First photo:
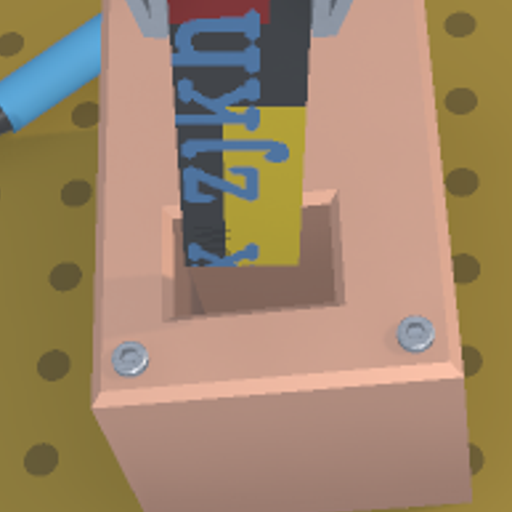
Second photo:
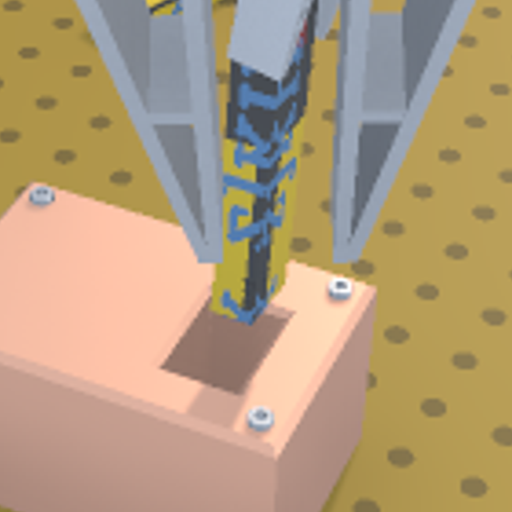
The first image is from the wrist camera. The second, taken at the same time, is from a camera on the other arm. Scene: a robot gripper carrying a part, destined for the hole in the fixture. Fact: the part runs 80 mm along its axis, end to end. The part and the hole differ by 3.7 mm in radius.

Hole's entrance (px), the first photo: (250, 254)
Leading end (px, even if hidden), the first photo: (241, 242)
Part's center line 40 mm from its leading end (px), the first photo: (240, 45)
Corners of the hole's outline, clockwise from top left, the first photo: (171, 213), (328, 198), (334, 297), (171, 312)
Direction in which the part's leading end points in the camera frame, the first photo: [0.02, 0.53, 0.85]
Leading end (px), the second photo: (248, 301)
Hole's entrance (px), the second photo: (223, 338)
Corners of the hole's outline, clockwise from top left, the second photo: (210, 289), (285, 313), (237, 389), (159, 363)
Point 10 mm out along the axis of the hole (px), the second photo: (224, 296)
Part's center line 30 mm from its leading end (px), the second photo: (263, 150)
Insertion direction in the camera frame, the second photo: [-0.03, 0.68, 0.73]
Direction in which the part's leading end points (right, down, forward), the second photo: [-0.09, 0.76, 0.64]
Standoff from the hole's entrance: 10.4 mm
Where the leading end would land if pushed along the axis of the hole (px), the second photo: (246, 345)
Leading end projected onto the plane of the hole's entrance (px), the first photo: (252, 283)

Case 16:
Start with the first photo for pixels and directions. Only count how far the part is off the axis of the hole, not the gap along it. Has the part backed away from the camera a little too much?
No

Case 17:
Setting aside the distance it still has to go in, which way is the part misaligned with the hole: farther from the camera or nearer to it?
Nearer

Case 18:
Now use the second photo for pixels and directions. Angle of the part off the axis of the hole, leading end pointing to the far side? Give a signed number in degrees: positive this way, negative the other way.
-7

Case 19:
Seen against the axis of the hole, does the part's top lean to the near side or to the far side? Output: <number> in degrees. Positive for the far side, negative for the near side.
7
